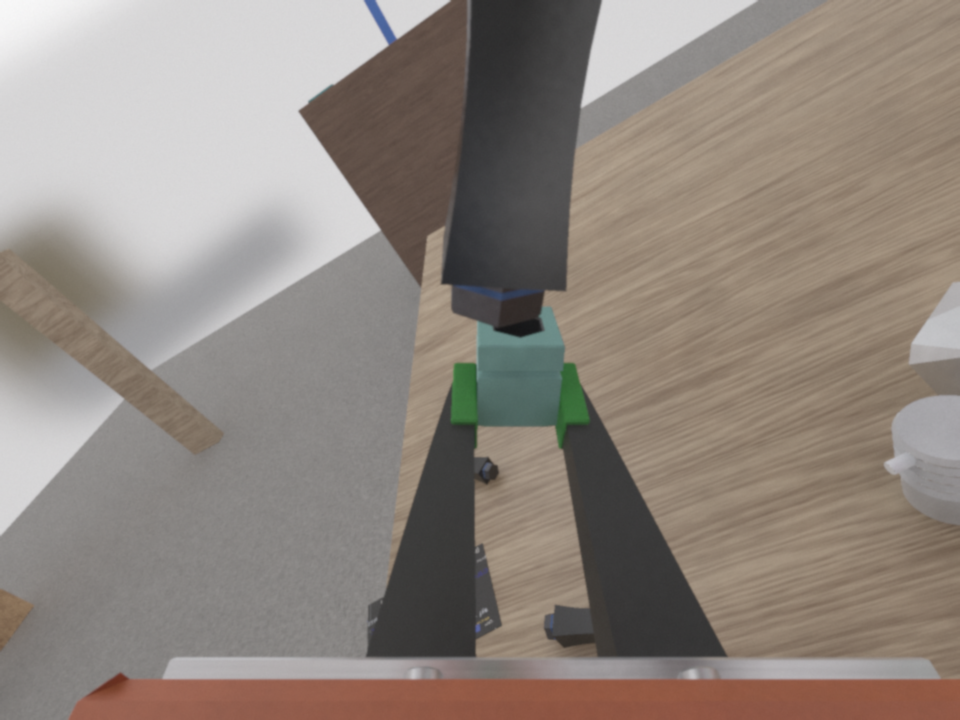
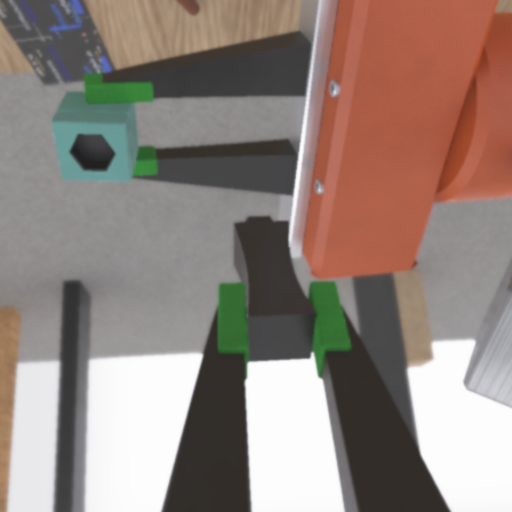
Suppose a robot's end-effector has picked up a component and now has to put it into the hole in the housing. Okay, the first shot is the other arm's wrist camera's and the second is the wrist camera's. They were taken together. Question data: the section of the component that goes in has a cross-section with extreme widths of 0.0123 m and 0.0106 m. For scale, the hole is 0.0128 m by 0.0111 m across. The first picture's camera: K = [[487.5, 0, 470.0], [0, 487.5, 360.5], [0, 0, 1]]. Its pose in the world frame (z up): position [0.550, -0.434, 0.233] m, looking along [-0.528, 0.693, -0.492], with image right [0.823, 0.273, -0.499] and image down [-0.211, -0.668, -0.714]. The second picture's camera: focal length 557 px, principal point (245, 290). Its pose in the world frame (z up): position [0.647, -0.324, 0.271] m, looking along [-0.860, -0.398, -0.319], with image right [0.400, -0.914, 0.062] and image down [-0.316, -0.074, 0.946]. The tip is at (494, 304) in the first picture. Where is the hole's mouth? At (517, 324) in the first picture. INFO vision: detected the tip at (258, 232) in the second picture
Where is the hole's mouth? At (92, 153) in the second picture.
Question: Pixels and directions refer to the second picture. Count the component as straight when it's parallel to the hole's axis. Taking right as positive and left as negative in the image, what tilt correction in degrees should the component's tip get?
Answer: 2°

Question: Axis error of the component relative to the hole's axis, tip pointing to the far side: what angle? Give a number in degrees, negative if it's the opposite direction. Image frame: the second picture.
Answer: 5

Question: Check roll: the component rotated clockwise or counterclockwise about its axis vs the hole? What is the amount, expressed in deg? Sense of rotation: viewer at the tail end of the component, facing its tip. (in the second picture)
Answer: counterclockwise, 2°

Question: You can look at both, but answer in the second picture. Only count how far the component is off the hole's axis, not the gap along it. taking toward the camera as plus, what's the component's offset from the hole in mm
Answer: -1.6 mm

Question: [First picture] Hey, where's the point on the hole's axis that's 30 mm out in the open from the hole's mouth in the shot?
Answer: (525, 192)

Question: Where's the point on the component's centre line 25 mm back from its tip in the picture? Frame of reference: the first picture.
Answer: (520, 66)

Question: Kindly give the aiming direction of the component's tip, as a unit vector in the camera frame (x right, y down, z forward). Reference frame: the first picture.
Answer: [-0.07, 0.83, 0.56]

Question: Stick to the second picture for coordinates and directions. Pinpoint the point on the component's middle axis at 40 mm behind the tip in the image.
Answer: (278, 327)

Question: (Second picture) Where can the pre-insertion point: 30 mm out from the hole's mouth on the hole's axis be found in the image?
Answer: (72, 208)

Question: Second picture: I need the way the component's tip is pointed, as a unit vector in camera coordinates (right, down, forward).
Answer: [-0.09, -0.60, 0.79]

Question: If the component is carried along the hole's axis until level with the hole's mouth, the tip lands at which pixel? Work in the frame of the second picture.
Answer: (253, 181)

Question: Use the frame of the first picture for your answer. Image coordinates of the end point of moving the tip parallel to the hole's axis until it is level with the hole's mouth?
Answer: (489, 467)

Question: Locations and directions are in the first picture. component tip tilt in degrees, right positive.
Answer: -4

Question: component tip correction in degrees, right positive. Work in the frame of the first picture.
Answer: 4
